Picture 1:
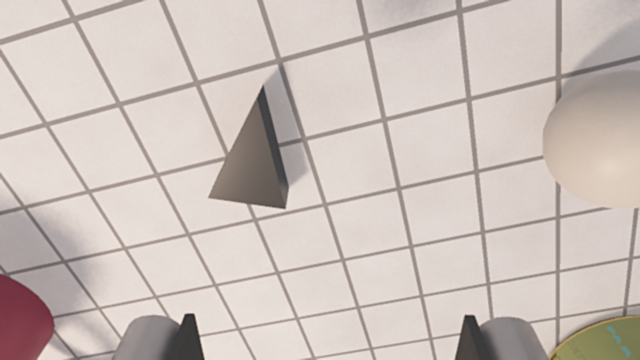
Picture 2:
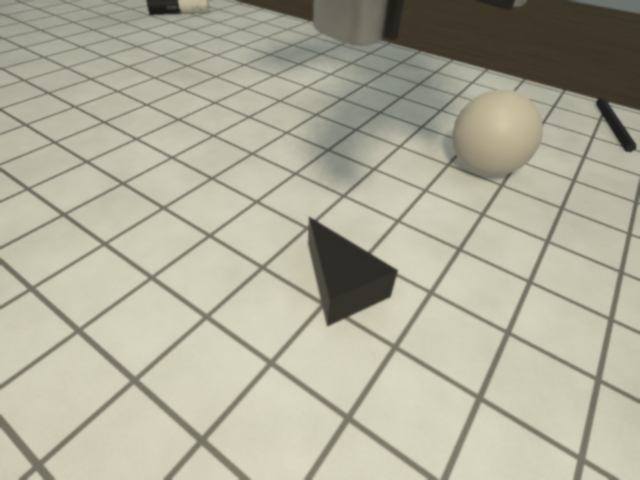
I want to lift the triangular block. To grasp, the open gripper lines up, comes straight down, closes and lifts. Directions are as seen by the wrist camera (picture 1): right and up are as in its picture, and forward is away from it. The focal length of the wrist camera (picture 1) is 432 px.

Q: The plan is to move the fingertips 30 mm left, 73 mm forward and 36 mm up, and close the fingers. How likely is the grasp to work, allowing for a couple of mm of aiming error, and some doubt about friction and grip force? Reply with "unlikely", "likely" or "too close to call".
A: unlikely
